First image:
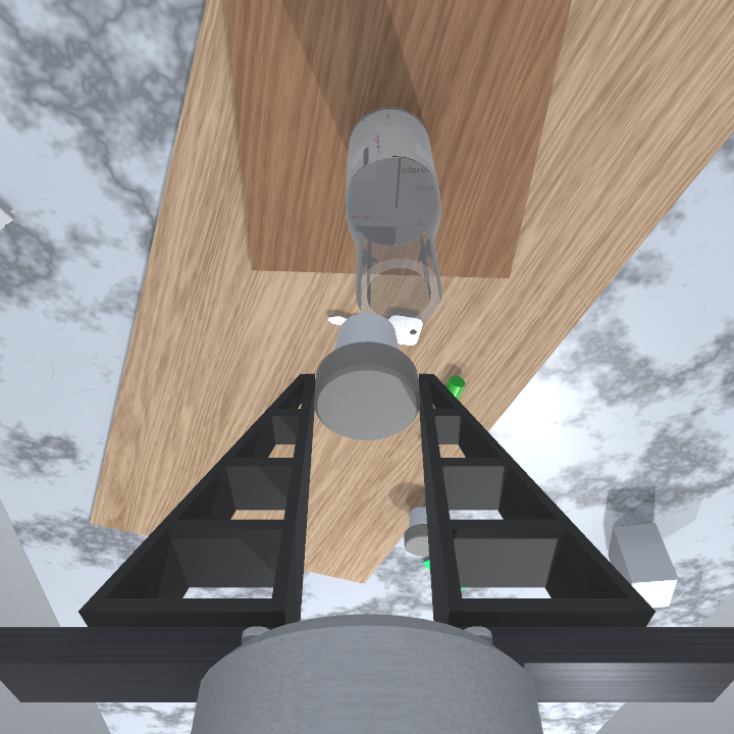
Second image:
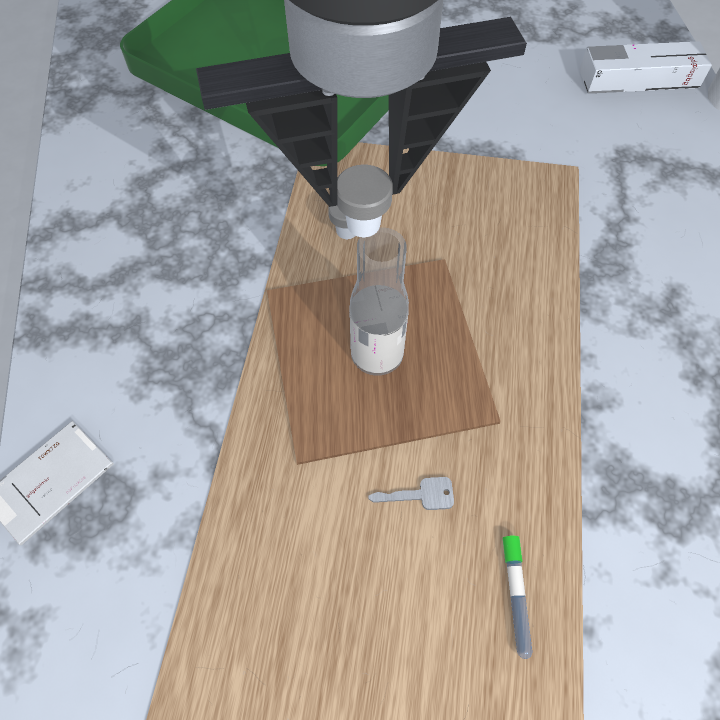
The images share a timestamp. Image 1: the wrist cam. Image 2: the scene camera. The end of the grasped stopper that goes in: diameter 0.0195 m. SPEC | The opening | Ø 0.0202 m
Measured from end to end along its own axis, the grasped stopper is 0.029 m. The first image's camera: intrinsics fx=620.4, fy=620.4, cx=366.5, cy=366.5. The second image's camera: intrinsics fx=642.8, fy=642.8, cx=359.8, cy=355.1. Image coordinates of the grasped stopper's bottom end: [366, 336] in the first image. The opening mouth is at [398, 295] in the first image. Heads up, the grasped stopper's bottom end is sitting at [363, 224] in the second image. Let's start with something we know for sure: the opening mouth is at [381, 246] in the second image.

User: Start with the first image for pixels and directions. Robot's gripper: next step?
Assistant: Shift the grasped stopper 10.0 mm right and 0.7 mm away from the camera. Then guide it straight in.

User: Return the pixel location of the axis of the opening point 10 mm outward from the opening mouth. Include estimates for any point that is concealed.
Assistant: [400, 314]

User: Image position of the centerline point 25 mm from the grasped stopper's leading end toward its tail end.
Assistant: [367, 397]

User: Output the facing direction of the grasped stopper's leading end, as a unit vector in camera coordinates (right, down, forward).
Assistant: [0.00, -0.67, 0.75]

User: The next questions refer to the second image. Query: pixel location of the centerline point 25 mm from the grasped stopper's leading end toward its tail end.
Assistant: [363, 189]

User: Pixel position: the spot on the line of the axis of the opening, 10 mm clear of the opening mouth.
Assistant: [382, 234]

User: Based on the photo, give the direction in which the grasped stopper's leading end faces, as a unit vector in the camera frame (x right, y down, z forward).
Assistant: [0.00, 0.48, 0.88]

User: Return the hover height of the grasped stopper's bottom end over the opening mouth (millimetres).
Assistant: 21.0 mm

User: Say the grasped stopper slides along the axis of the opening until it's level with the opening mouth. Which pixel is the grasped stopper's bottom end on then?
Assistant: [363, 250]

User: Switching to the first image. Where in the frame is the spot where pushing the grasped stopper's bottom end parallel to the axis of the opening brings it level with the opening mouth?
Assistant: [366, 294]
